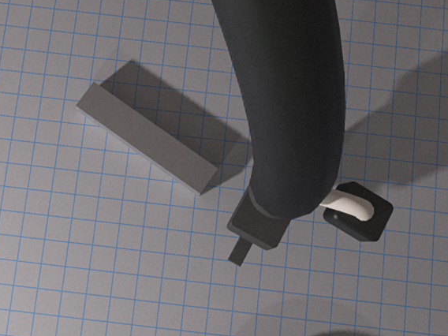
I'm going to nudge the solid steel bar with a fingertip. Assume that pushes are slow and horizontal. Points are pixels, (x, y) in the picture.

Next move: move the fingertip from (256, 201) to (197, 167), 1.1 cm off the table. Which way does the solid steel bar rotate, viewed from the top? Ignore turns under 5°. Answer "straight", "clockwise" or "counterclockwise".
straight
